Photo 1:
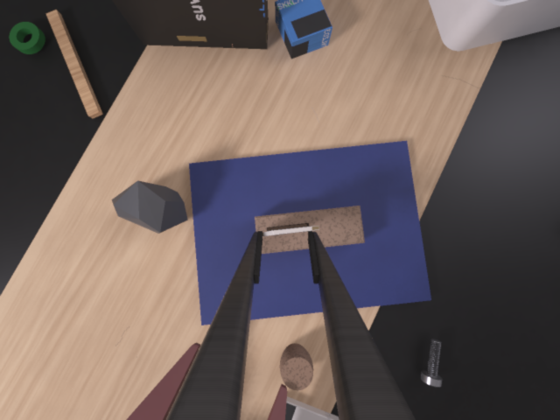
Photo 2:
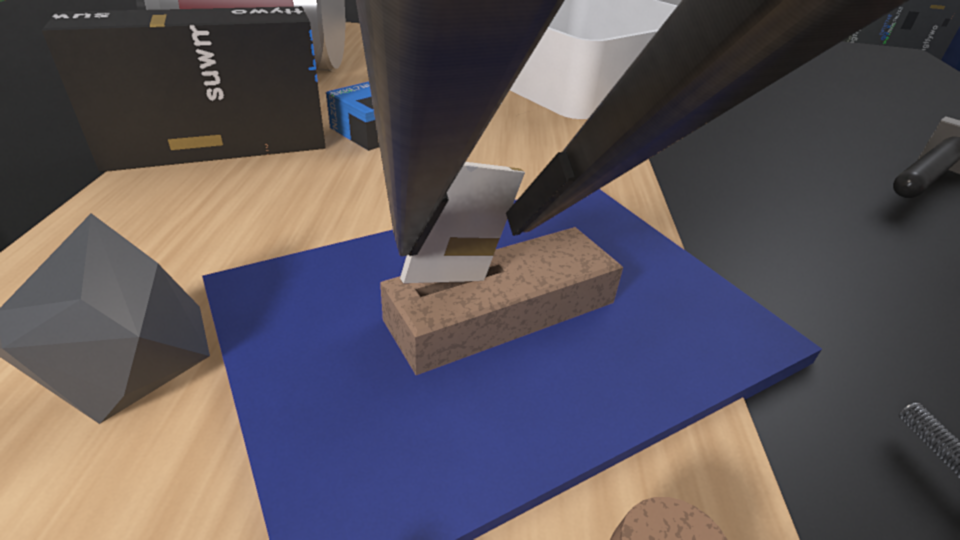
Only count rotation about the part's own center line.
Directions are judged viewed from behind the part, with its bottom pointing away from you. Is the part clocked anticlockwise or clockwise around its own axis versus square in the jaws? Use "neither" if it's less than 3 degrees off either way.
Anticlockwise
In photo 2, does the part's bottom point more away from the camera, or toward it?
Away
